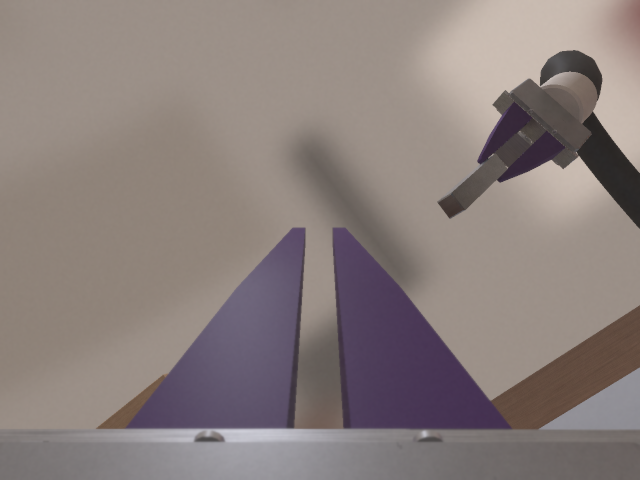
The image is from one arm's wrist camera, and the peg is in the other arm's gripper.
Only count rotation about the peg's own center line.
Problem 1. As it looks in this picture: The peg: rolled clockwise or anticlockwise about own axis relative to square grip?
clockwise

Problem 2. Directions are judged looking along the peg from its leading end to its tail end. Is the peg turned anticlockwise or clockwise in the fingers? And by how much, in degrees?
clockwise, 11°
